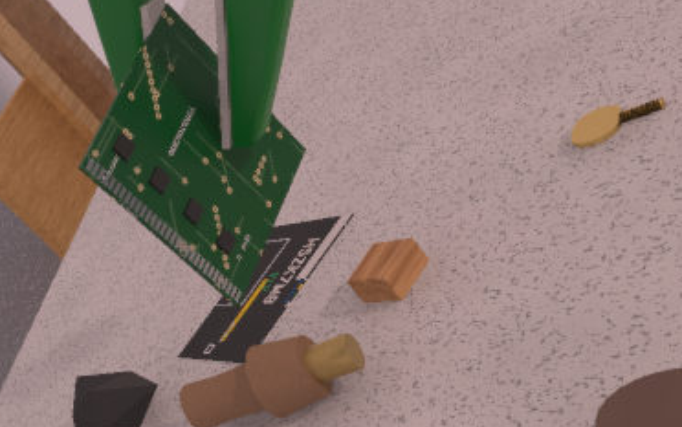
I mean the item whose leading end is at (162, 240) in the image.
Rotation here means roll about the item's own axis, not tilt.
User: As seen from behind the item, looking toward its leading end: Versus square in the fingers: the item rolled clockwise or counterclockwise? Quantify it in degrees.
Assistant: 28° clockwise
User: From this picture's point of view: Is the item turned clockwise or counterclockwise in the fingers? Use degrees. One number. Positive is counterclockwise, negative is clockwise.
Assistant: +28
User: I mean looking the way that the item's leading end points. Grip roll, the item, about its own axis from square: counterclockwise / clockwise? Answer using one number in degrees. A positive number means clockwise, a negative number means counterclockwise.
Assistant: +28
